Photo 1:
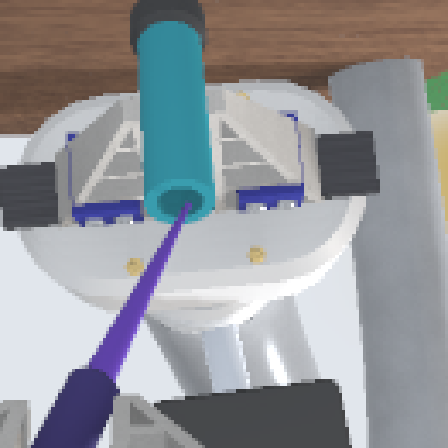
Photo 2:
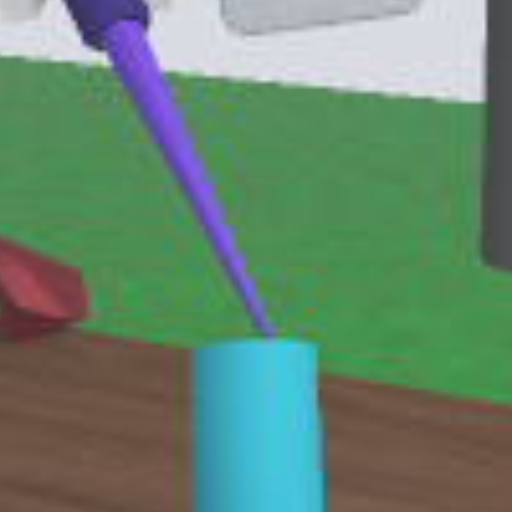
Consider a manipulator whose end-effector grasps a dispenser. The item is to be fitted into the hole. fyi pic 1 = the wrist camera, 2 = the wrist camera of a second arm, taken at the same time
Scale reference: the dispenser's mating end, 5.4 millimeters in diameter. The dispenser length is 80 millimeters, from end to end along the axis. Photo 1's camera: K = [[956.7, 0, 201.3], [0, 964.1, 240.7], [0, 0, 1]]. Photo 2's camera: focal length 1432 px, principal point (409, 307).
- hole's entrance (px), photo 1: (180, 202)
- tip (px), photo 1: (188, 204)
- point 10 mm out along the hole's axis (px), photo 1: (183, 245)
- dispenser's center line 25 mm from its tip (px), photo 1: (138, 301)
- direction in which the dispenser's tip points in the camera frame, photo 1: [0.33, -0.69, 0.65]
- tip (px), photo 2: (267, 336)
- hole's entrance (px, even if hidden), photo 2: (252, 350)
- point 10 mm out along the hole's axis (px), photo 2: (249, 261)
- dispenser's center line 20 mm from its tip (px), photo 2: (195, 187)
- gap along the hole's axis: 1.7 mm
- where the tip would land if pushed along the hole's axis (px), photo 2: (268, 352)
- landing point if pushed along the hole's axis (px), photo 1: (188, 196)
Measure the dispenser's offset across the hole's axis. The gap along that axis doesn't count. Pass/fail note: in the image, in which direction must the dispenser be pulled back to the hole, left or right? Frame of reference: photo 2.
Left
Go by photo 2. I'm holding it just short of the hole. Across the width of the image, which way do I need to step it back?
To the left.
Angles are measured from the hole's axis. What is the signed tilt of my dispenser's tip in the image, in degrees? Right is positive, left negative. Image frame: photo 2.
22°
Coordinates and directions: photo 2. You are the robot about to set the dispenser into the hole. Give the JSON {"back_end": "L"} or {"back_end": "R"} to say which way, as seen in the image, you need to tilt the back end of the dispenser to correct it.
{"back_end": "R"}
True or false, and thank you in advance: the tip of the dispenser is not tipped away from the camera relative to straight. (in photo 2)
True
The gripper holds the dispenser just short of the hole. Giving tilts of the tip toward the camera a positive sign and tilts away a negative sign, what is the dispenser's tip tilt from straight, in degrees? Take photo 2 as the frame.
+10°
